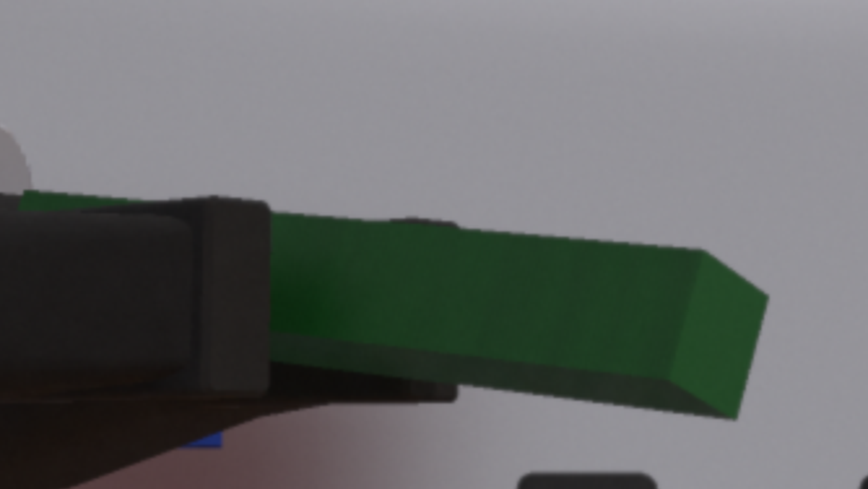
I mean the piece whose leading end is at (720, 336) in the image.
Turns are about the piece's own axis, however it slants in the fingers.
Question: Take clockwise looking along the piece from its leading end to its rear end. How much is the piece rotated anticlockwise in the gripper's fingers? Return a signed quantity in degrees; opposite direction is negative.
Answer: -17
